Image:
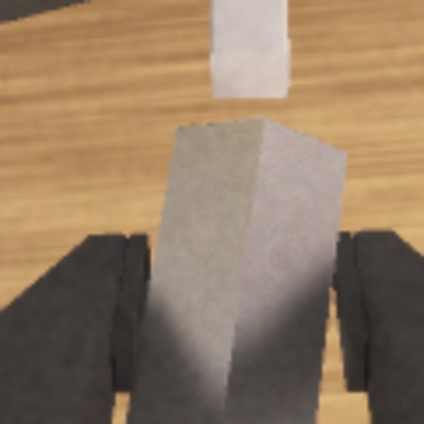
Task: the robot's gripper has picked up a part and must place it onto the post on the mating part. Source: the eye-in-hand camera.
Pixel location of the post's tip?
[249, 75]
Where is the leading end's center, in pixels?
[258, 158]
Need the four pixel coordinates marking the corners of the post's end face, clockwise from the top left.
[209, 53], [288, 51], [288, 97], [212, 98]
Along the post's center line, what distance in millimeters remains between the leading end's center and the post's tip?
11.3 mm
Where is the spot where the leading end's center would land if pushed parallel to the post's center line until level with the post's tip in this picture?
[257, 81]
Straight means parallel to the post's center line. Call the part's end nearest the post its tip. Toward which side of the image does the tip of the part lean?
Right
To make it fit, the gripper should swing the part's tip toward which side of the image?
Left
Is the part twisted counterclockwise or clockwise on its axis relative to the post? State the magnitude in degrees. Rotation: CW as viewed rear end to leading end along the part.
5.1 deg clockwise
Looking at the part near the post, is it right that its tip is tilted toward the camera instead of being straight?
Yes
